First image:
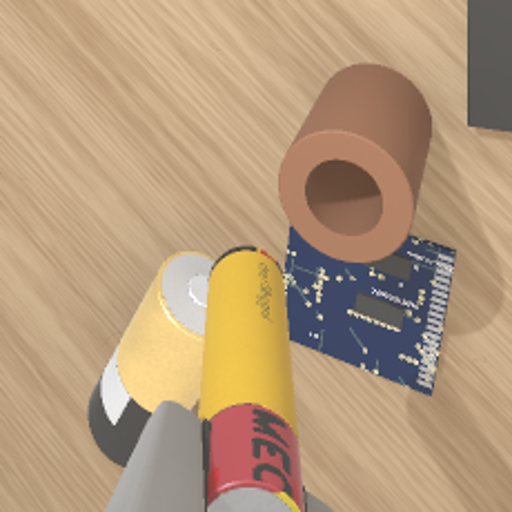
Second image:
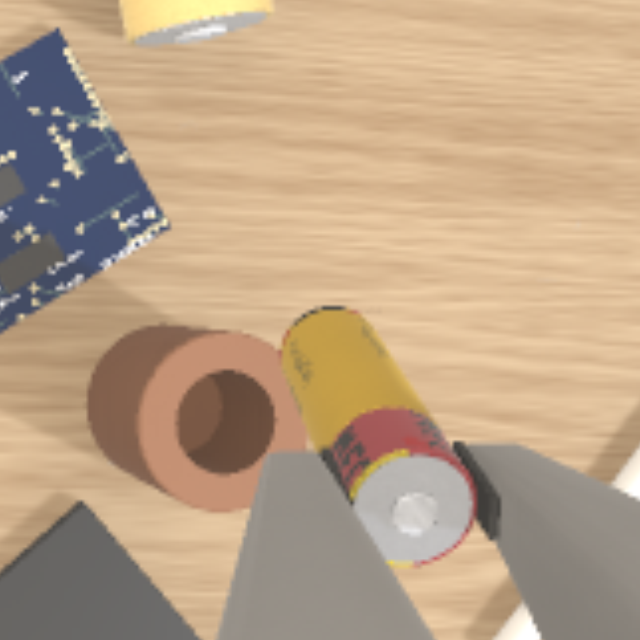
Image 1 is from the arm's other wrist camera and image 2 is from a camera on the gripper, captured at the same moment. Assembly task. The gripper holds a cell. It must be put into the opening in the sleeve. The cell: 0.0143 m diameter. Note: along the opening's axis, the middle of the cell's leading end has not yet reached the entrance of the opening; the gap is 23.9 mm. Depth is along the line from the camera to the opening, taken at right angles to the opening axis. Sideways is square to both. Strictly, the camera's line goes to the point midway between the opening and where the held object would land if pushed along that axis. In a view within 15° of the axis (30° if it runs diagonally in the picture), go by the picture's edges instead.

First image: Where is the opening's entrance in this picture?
[343, 197]
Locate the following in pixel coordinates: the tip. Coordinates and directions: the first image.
[246, 282]
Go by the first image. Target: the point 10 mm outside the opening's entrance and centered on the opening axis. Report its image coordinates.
[332, 226]
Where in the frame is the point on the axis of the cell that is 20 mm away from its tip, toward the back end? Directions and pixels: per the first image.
[246, 359]
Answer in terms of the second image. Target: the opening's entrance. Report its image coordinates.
[226, 422]
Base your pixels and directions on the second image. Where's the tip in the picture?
[328, 352]
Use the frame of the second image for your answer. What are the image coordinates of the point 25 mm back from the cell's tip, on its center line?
[364, 420]
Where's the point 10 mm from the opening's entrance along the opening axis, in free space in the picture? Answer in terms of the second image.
[247, 429]
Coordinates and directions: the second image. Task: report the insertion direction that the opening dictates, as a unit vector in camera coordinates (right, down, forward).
[-0.24, -0.07, 0.97]
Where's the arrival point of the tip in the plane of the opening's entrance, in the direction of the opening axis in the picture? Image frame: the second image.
[268, 345]
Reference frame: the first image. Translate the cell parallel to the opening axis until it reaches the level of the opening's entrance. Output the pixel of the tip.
[283, 208]
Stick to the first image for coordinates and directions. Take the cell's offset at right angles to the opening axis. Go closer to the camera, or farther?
Closer.
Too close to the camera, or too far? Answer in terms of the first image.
Too far.
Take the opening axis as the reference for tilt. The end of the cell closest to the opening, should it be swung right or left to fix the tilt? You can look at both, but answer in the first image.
It should be swung right.
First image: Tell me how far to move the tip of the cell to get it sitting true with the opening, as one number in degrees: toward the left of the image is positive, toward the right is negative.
-17°
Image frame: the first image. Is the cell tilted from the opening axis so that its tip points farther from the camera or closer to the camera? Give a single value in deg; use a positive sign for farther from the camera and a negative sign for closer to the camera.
+13
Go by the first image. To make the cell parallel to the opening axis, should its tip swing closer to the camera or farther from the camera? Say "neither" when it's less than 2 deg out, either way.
closer
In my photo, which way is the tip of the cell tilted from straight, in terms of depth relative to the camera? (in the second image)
Away from the camera
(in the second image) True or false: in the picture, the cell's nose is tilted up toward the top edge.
True
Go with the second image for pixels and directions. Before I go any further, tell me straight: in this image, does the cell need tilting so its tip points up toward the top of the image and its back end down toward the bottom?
No
